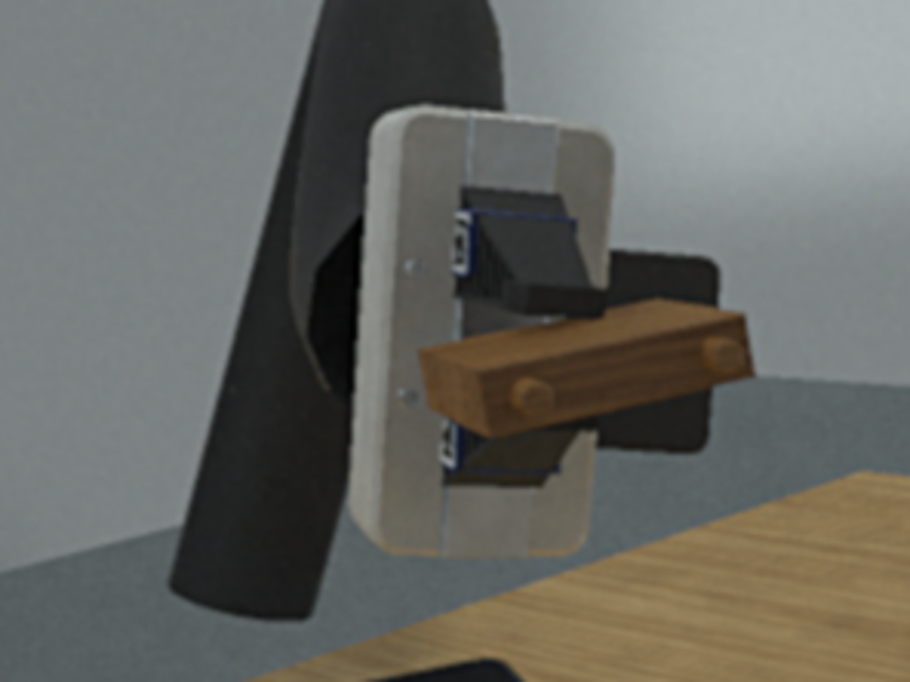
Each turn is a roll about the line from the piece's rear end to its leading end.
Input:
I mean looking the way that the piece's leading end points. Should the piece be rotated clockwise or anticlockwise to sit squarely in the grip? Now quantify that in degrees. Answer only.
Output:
anticlockwise, 15°

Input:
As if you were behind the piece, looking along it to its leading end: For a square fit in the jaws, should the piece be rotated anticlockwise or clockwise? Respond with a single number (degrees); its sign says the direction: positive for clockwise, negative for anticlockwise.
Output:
-15

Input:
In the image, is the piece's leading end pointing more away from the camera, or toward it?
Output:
toward
